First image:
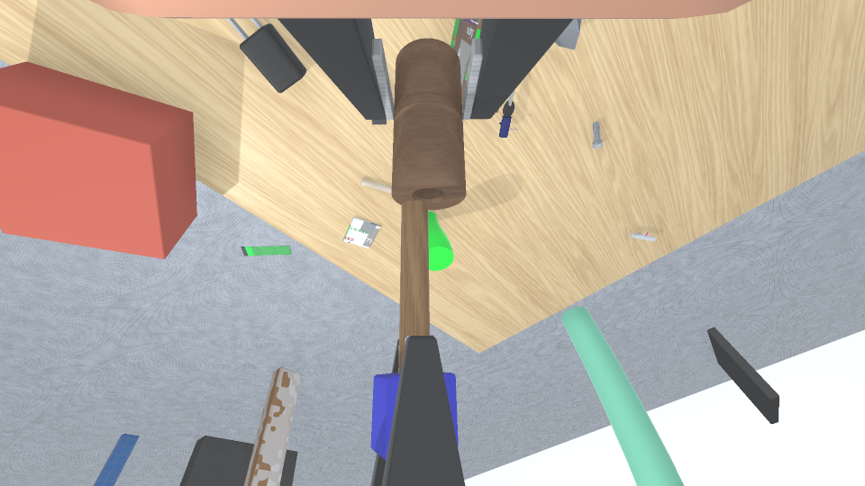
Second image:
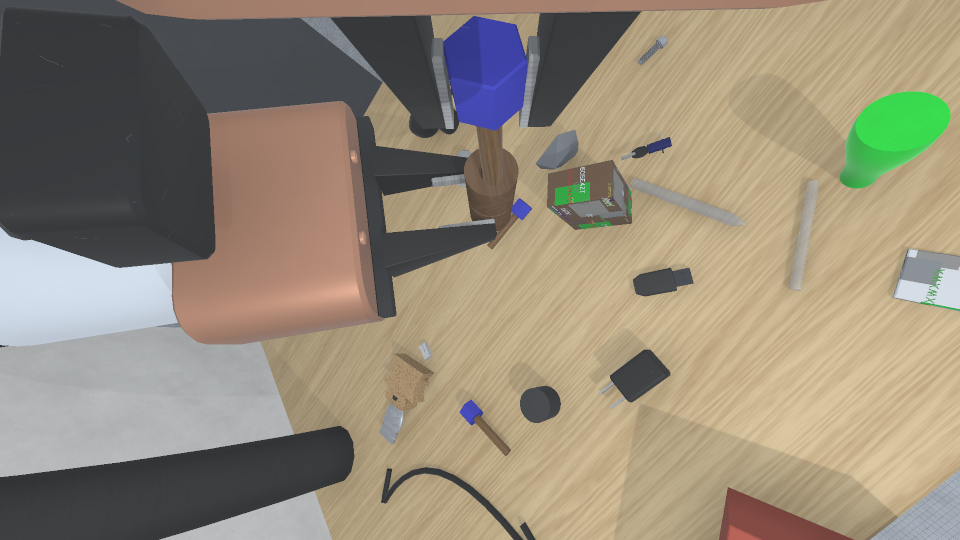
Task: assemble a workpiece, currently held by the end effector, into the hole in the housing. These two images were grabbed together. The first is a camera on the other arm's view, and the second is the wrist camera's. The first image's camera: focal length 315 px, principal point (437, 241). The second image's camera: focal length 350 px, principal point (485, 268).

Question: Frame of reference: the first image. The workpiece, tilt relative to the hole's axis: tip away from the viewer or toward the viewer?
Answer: away
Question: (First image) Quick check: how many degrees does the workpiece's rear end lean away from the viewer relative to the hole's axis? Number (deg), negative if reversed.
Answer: -2
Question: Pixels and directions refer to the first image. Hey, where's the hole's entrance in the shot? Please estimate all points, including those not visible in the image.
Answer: (429, 195)
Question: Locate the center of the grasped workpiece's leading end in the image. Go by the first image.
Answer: (414, 206)
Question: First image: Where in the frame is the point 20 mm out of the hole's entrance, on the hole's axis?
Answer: (429, 265)
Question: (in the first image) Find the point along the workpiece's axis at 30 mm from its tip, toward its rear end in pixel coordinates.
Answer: (414, 316)
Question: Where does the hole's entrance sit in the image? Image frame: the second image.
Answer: (491, 170)
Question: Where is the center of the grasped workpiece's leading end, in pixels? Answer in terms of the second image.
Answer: (492, 176)
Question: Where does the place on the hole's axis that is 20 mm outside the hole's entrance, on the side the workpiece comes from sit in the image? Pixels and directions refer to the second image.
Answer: (491, 141)
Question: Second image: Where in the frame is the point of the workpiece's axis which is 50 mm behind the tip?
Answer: (485, 78)
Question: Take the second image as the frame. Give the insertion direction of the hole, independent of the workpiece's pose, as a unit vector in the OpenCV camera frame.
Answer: [0.01, 0.20, 0.98]
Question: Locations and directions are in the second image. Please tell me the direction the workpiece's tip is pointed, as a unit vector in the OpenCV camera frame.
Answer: [0.05, 0.20, 0.98]
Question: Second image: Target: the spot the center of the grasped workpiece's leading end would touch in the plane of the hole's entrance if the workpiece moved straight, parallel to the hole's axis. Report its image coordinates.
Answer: (492, 180)
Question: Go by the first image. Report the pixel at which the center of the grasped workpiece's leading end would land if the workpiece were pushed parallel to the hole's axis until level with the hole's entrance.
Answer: (414, 195)
